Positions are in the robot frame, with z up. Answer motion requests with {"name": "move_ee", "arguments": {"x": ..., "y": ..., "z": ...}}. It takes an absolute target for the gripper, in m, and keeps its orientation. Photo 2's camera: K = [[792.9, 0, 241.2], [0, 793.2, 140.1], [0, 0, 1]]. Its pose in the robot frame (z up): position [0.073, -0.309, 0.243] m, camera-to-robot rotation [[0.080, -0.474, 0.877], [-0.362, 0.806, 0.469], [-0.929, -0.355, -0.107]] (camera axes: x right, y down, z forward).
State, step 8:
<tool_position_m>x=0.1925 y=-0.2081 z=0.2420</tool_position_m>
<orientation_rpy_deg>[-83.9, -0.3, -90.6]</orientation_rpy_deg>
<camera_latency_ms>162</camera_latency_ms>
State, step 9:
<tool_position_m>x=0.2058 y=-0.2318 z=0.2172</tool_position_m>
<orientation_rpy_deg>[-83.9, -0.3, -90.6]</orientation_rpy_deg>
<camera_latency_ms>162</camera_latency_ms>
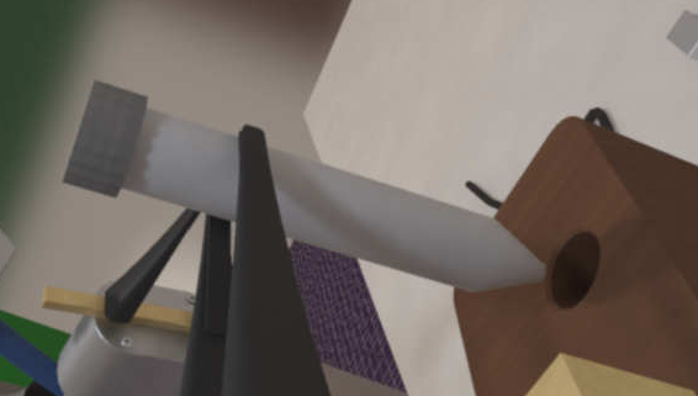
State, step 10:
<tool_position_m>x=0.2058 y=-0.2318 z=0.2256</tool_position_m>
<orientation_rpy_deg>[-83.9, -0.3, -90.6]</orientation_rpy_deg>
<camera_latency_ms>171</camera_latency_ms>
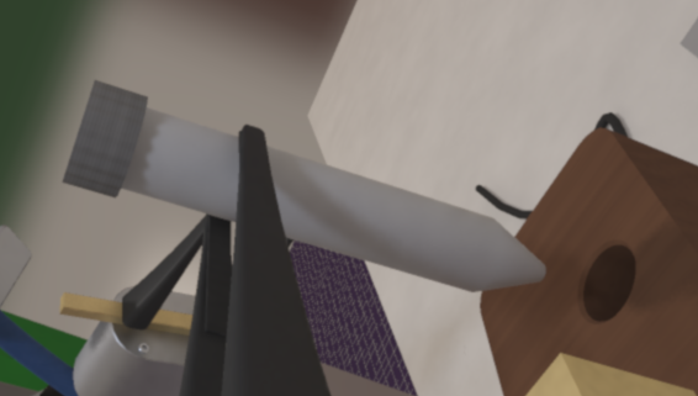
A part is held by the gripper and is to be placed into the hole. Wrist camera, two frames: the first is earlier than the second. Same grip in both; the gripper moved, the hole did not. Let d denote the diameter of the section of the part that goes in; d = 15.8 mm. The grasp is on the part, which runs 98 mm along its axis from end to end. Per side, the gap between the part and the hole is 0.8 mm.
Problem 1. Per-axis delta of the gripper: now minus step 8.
x=0.0133 y=-0.0237 z=-0.0164

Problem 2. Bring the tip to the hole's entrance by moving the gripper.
{"name": "move_ee", "arguments": {"x": 0.2112, "y": -0.2325, "z": 0.2086}}

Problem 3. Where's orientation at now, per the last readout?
[-83.9, -0.3, -90.6]

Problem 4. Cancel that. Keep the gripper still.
{"name": "move_ee", "arguments": {"x": 0.2058, "y": -0.2318, "z": 0.2256}}
